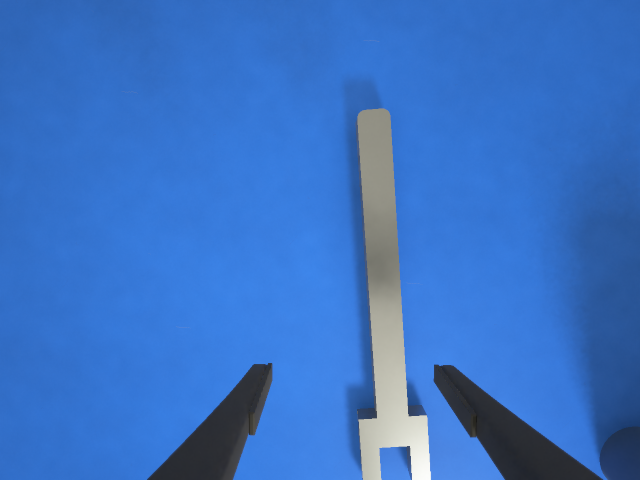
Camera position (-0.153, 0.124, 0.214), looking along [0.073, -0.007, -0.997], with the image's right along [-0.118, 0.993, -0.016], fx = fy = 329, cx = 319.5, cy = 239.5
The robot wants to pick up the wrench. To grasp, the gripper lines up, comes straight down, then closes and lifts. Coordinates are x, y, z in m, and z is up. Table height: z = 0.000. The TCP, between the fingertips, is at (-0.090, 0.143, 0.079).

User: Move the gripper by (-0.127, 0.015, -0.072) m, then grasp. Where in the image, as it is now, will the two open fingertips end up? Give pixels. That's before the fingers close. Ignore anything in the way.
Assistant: (336, 121) and (447, 120)

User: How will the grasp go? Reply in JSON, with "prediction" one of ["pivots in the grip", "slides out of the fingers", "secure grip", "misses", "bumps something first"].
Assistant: {"prediction": "pivots in the grip"}

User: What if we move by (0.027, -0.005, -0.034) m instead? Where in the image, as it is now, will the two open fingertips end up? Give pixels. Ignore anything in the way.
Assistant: (267, 388) and (394, 389)

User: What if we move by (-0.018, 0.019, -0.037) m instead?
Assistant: (322, 309) and (450, 310)

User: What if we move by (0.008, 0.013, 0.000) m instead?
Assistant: (299, 393) and (460, 394)
